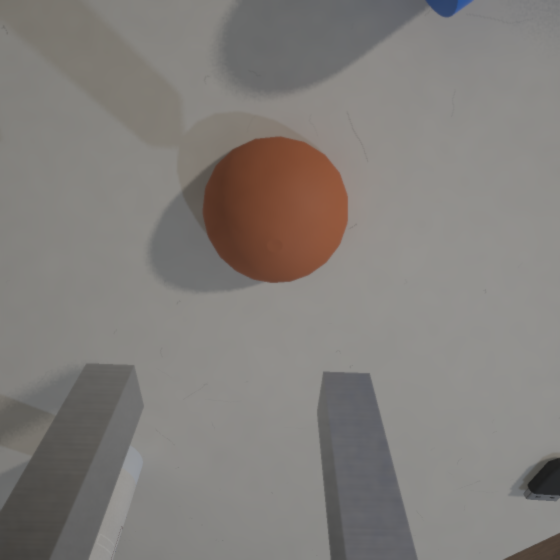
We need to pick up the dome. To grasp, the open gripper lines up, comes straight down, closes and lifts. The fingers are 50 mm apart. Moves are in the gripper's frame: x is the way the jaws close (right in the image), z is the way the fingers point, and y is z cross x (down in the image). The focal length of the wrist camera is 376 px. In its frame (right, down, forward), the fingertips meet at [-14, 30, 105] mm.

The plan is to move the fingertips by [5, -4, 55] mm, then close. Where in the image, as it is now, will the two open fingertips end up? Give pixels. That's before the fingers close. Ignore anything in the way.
[194, 267] and [321, 272]

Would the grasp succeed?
No

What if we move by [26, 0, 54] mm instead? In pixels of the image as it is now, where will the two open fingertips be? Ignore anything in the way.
[247, 280] and [371, 285]

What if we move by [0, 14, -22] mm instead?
[120, 495] and [321, 501]

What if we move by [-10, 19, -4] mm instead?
[111, 436] and [280, 441]

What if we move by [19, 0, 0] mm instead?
[207, 388] and [386, 394]

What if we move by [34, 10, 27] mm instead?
[264, 348] and [404, 353]

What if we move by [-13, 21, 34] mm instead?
[141, 350] and [272, 355]

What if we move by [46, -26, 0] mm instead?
[316, 319] and [520, 327]

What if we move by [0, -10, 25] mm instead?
[159, 301] and [316, 308]
